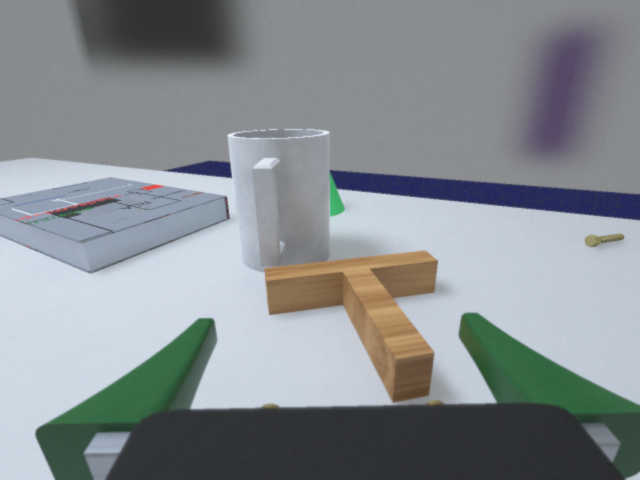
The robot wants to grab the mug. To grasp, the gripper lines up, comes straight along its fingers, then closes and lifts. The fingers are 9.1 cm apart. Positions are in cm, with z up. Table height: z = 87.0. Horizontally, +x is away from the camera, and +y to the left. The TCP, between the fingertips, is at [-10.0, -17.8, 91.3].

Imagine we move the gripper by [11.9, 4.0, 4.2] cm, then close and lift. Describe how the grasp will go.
It's held firmly, and lifts cleanly.
